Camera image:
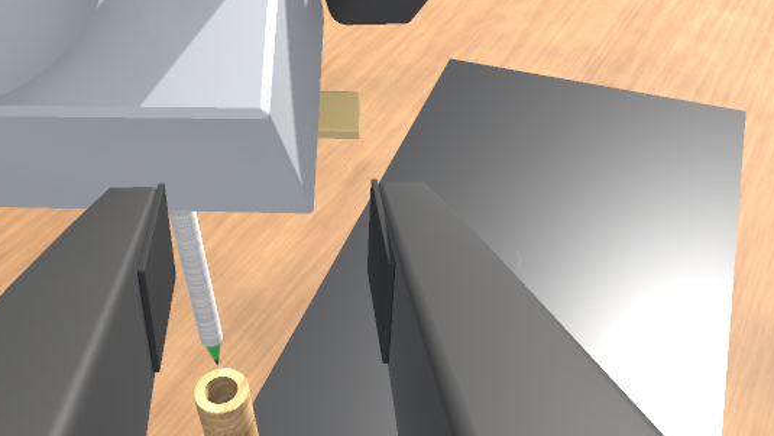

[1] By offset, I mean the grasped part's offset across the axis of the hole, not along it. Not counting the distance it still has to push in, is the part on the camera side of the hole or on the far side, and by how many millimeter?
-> On the far side, 1.2 mm.
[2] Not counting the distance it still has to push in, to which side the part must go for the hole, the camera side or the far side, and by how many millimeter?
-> To the camera side, 1.2 mm.
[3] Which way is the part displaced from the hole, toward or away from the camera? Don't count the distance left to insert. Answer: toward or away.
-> away
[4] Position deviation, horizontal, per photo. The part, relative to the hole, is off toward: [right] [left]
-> Right
